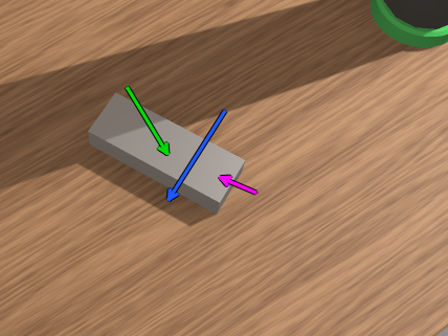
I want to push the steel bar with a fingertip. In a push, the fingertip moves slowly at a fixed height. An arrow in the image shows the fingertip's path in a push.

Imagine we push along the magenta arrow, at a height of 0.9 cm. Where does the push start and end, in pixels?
From (255, 192) to (220, 177)

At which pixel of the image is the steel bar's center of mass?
(165, 152)

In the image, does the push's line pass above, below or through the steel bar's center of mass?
Through it

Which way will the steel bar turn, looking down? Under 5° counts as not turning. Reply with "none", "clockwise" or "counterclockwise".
none
